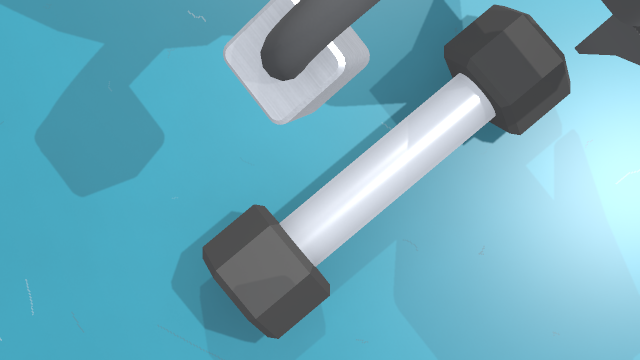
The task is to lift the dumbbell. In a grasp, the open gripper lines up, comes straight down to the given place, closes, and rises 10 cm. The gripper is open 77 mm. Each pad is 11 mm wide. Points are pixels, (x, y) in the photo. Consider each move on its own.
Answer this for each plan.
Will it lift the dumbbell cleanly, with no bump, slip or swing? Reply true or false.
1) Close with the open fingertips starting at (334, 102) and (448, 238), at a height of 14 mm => true
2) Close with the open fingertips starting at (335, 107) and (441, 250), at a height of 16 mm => true
